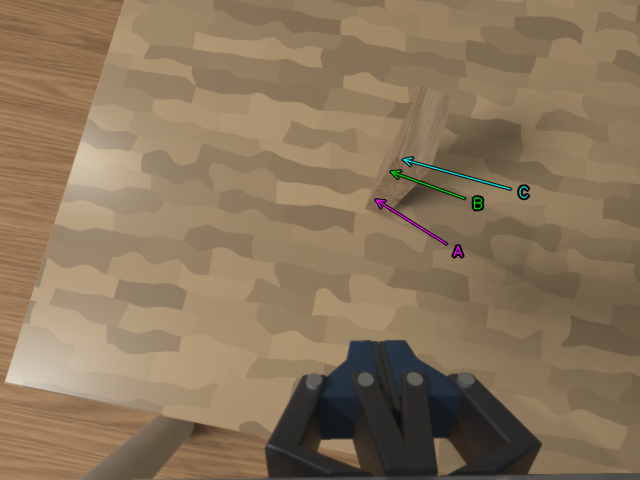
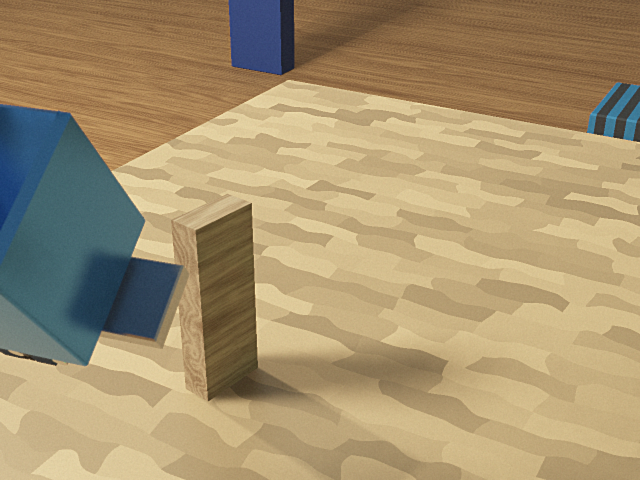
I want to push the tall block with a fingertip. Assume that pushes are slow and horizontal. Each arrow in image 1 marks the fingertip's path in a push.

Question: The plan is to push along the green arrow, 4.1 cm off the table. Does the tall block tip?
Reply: Yes
